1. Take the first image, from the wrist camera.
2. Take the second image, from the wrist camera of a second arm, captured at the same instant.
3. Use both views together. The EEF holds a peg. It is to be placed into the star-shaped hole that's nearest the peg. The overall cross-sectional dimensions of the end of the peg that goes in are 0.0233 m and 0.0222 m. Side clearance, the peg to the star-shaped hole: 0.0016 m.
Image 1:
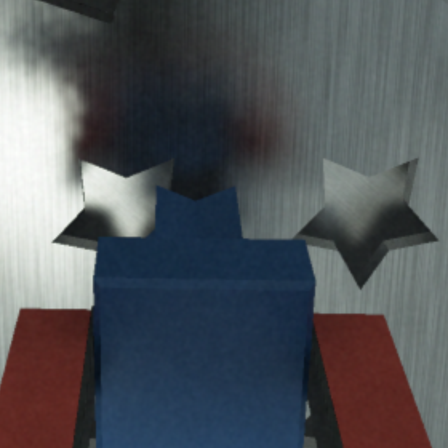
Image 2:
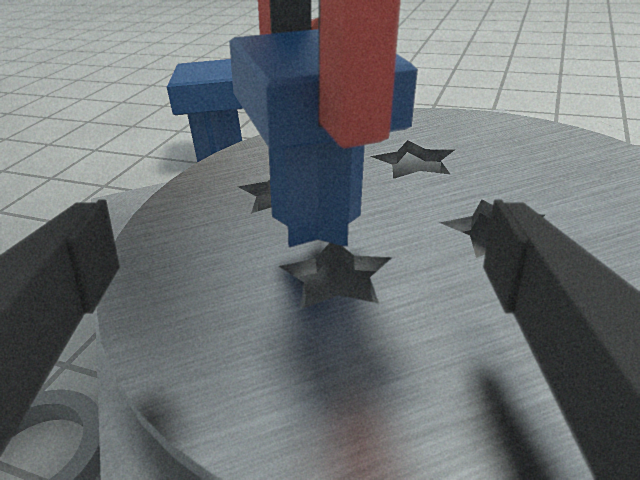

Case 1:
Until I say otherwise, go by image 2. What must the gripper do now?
Swing the peg's tail end 4° left, pivoting on its tip. Shift the peg 4.0 mm right and 12.0 mm to the near side. Then push it straight in.
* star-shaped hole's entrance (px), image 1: (126, 219)
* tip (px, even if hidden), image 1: (194, 231)
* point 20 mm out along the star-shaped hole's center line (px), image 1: (126, 265)
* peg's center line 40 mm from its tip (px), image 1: (200, 355)
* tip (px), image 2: (316, 226)
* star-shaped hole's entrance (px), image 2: (336, 273)
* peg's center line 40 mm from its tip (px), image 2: (317, 74)
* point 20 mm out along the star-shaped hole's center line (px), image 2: (331, 203)
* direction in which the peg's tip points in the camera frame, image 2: [-0.01, 0.82, 0.57]
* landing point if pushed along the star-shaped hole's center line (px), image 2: (318, 246)
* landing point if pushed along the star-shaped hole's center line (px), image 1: (192, 218)

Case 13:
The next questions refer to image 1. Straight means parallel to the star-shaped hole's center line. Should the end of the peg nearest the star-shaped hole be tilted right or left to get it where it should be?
left

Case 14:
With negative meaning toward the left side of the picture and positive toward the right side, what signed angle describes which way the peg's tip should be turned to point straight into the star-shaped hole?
-3°
